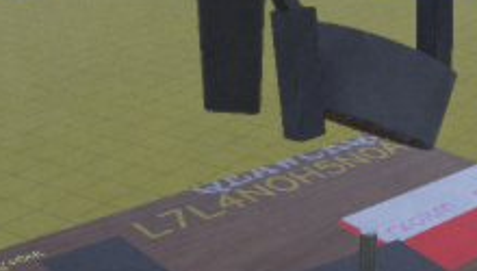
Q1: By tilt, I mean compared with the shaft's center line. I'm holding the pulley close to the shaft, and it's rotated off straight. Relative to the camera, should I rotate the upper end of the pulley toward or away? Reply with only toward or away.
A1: toward
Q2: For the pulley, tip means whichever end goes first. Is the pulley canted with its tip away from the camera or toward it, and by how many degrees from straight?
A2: Tip toward the camera, 23°
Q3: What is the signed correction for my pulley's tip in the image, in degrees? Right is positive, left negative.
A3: 16°
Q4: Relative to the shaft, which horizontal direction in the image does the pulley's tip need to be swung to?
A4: Right
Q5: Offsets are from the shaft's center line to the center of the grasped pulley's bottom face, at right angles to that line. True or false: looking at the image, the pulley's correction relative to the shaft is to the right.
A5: True
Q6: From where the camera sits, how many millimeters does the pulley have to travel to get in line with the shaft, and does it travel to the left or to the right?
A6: 3.8 mm, to the right
